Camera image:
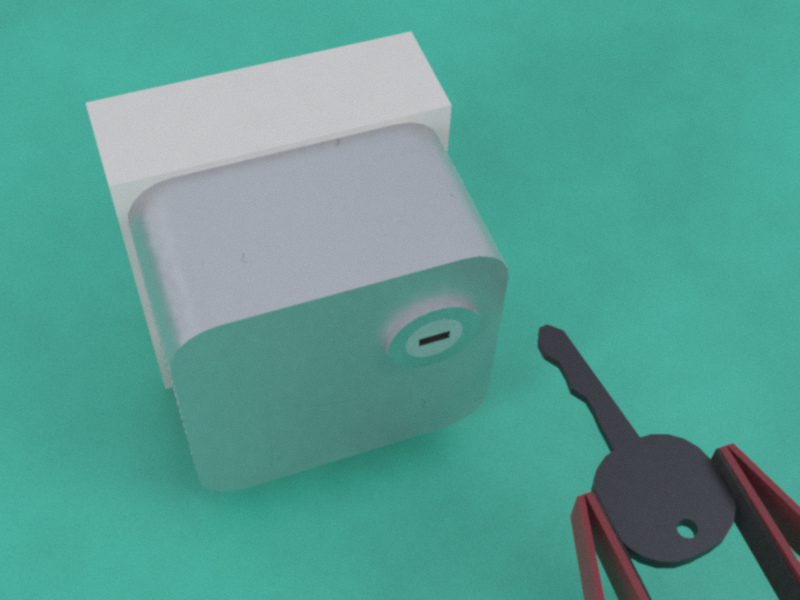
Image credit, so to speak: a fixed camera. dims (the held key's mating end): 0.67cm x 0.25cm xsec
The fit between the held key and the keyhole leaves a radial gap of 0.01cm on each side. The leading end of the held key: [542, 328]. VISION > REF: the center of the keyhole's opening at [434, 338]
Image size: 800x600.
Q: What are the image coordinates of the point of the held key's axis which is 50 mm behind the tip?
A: [676, 518]
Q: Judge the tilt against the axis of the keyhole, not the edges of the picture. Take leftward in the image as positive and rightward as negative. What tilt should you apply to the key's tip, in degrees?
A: -7°
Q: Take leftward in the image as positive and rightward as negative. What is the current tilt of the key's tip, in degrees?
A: 7°
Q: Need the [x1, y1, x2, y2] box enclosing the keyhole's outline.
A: [418, 330, 450, 346]
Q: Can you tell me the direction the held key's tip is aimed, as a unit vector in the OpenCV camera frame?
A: [-0.46, -0.73, 0.51]
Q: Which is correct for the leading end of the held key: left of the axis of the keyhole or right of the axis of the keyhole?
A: right
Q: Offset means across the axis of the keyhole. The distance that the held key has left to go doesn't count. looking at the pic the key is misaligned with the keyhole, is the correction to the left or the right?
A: to the left
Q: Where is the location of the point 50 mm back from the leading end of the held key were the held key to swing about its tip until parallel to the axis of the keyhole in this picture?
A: [648, 530]
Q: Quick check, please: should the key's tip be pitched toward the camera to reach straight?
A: No
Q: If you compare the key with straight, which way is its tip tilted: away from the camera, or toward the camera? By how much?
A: Toward the camera, 2 degrees
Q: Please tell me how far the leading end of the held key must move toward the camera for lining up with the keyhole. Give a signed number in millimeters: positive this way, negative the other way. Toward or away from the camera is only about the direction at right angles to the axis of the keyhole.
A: 14.4
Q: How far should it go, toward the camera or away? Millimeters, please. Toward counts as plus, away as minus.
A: +14.4 mm
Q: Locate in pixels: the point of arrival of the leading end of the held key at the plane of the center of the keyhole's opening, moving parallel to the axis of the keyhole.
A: [539, 323]
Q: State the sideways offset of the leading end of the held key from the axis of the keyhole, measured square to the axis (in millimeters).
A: 26.0 mm
